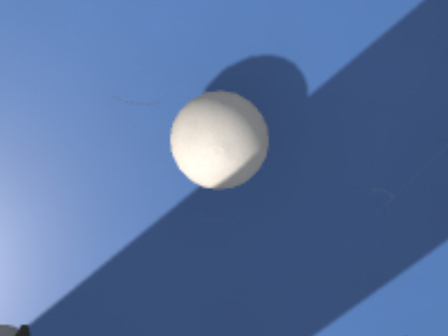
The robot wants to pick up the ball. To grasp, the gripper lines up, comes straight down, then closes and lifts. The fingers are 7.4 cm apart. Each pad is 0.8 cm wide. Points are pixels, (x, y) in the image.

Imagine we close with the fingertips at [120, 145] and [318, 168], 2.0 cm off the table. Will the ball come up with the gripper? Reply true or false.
true
